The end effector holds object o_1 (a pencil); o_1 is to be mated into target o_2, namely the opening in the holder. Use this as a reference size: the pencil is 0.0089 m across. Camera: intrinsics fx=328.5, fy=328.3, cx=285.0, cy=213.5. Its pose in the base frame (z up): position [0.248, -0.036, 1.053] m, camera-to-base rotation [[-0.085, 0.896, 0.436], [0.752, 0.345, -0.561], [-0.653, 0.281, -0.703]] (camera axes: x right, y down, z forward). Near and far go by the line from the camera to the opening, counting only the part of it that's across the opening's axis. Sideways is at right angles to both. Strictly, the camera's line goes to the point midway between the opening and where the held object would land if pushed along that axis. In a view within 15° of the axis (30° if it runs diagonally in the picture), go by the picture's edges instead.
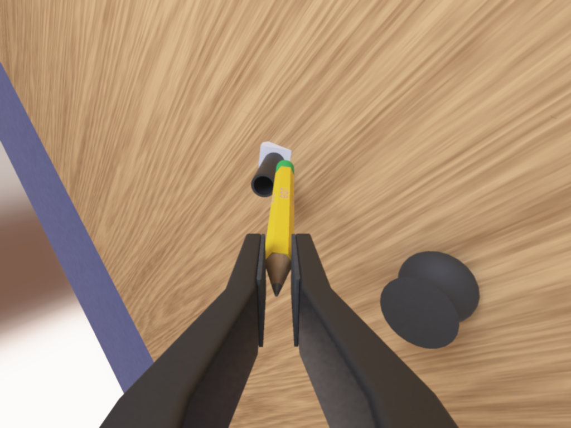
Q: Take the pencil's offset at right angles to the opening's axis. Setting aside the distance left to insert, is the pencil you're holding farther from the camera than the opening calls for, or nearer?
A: Nearer

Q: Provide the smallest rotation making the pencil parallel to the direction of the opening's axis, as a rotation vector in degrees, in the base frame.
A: [6, 0, 0]

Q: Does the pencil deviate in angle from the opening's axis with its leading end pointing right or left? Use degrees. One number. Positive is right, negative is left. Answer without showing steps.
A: -5

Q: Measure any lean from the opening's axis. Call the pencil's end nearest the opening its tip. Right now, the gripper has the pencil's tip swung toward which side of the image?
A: Left

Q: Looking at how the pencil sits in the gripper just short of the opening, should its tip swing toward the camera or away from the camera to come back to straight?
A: Its tip should swing 2° toward the camera.

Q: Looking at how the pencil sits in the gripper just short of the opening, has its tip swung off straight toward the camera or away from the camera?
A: Its tip has swung 2° away from the camera.

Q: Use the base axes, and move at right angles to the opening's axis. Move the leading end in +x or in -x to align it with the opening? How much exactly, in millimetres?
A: 15 mm +x

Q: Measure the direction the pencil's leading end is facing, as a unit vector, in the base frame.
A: [-0.03, -0.64, -0.77]

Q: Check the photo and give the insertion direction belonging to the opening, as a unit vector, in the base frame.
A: [-0.04, -0.56, -0.83]
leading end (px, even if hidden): (285, 167)
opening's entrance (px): (263, 185)
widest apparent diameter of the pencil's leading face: 14 px
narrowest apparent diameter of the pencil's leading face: 13 px
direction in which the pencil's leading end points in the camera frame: [0.02, -0.46, 0.89]
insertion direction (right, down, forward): [0.12, -0.46, 0.88]
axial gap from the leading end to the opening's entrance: 8 mm
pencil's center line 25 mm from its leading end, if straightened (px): (278, 187)
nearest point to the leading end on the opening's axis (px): (260, 191)
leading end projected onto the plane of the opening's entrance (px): (287, 162)
